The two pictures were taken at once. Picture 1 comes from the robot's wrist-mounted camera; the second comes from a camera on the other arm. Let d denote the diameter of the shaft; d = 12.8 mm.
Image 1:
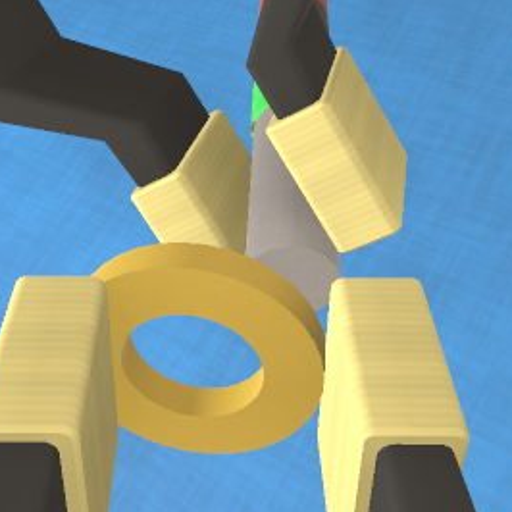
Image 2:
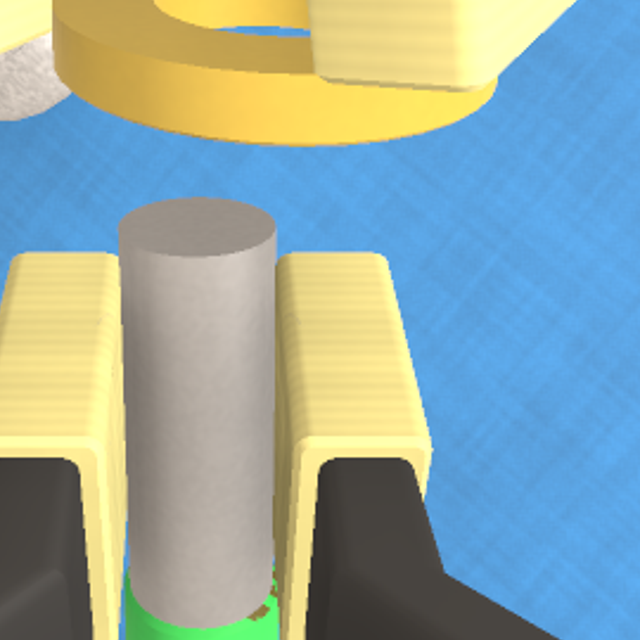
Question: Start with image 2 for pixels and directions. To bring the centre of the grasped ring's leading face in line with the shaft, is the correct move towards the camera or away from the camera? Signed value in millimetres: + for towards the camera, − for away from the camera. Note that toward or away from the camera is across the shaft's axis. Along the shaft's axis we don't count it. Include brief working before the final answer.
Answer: Image 2: leading end at (272, 61), shaft at (196, 224)
Image 1: leading end at (198, 339), shaft at (292, 282)
Let g be the gap along the axis, d the offset away from image 2's camera, and s the offset to the right in image 2
s ≈ 5.5 mm
In image 2 it looks 10.7 mm out along the axis: 0.93 g + 0.37 d - 0.01 s = 10.7
In image 1 it looks -10.5 mm across the axis (right is positive): 0.49 d - 0.87 s = -10.5
Solving: g = 16.2 mm, d = -11.7 mm
Final answer: -11.7
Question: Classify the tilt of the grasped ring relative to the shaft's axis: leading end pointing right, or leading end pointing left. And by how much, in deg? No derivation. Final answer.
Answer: Left, 2°
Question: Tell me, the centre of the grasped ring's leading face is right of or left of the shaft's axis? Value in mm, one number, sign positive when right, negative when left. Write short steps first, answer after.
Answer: Leading end at (272, 61), shaft at (196, 224)
Gap along the axis ≈ 16.3 mm
Pushed straight on, it lands at (270, 287)
Its miss has a component of 73.1 px right
Scale that way ≈ 13.25 px/mm
Offset = 73.1 / 13.25 = 5.5 mm
Final answer: +5.5
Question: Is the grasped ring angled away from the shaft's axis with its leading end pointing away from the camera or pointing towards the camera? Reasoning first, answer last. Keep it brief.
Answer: If it were straight, the grasped ring would be seen about 77° from end-on
It's seen about 71° from end-on
Its tail end leans 77 - 71 = 6° towards the camera, so its leading end points away from the camera
Final answer: Away
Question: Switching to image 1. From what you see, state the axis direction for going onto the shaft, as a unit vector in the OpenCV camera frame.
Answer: [0.08, -0.60, 0.79]
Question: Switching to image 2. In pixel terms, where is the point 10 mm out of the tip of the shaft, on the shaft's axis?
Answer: (195, 105)
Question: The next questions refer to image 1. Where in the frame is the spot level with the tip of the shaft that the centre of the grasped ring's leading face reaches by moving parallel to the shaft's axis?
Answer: (210, 240)
